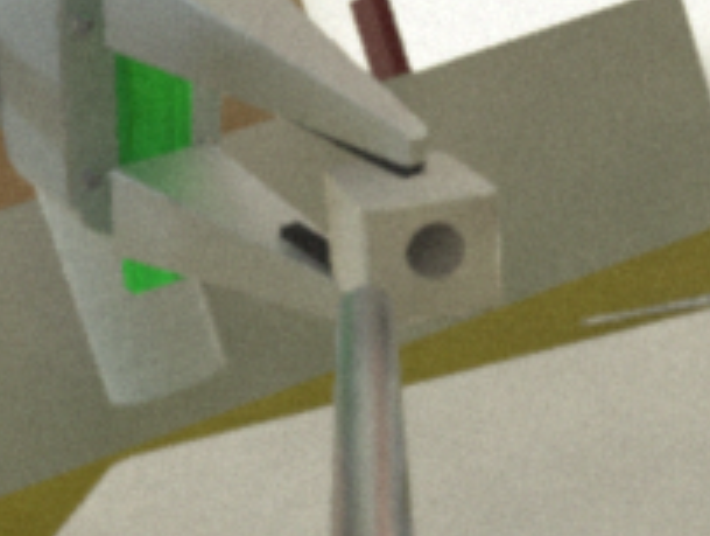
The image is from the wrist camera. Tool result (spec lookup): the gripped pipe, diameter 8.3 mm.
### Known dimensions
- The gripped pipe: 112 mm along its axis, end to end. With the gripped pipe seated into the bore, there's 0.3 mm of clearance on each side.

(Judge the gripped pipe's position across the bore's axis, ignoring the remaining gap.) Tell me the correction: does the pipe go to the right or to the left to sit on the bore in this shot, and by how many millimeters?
To the right, 10.9 millimeters
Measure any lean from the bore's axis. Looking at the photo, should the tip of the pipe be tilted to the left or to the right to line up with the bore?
To the left.
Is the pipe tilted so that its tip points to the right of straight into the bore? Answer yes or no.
yes
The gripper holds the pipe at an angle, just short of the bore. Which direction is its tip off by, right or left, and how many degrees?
Right, 13 degrees
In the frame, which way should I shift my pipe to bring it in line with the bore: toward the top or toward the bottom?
top
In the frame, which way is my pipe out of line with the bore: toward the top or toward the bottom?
bottom
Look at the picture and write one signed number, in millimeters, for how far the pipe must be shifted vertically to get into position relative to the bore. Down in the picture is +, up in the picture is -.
-8.0 mm
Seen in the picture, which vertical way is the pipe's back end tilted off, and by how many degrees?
Down, 2°
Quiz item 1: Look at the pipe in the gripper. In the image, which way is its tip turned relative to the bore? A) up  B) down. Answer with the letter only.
A
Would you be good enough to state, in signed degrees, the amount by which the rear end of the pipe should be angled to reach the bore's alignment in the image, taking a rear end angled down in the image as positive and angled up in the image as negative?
-2°
